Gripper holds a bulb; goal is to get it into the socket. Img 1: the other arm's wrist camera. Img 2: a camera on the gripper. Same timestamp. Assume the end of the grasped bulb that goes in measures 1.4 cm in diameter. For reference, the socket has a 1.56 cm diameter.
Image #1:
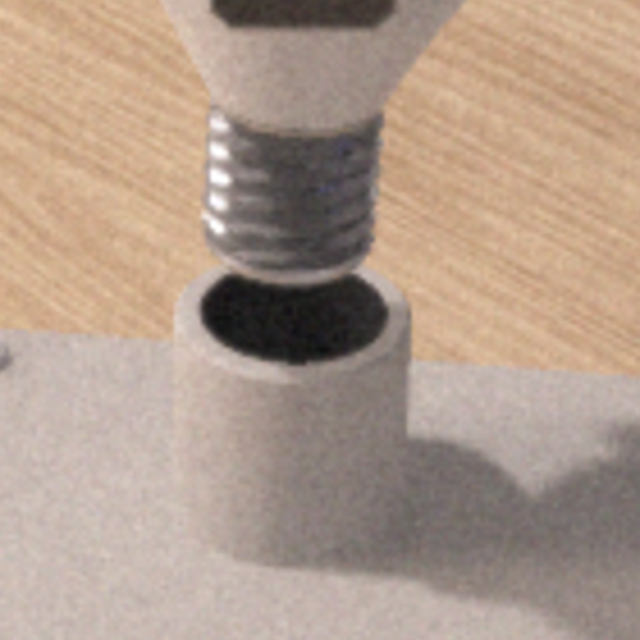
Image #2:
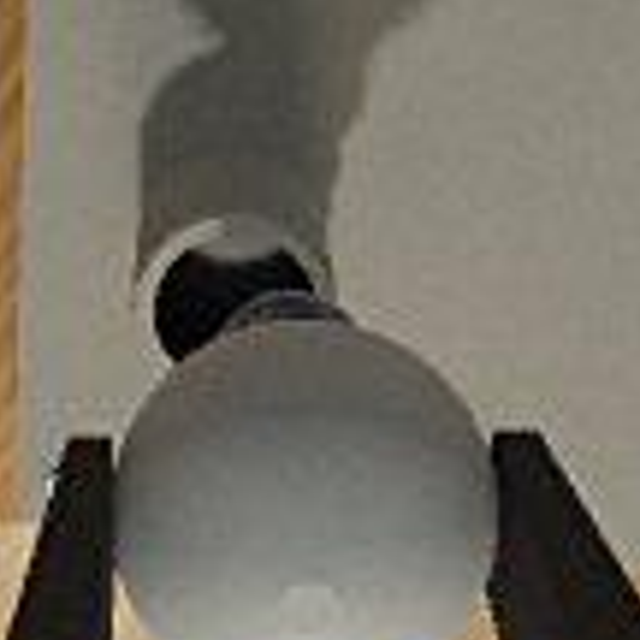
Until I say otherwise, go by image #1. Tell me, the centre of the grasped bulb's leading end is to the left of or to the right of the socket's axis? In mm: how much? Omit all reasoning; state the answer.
Left, 0.7 mm

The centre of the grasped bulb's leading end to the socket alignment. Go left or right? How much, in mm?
Right, 0.7 mm

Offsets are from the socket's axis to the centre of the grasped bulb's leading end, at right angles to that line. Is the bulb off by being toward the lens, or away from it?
Toward the lens, 4.7 mm.
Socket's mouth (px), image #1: [293, 310]
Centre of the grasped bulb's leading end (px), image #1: [287, 242]
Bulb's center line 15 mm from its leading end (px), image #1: [299, 74]
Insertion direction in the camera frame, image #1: [-0.03, 0.91, 0.42]
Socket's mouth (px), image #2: [235, 312]
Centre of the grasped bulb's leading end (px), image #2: [289, 359]
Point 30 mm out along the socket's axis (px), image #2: [242, 456]
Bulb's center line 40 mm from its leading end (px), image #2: [306, 570]
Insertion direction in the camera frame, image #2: [0.03, -0.51, 0.86]
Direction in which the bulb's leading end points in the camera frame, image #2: [0.05, -0.48, 0.88]
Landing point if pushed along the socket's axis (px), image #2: [285, 318]
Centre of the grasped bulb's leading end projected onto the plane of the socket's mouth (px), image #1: [284, 343]

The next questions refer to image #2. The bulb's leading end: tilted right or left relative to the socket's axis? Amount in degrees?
Right, 1°
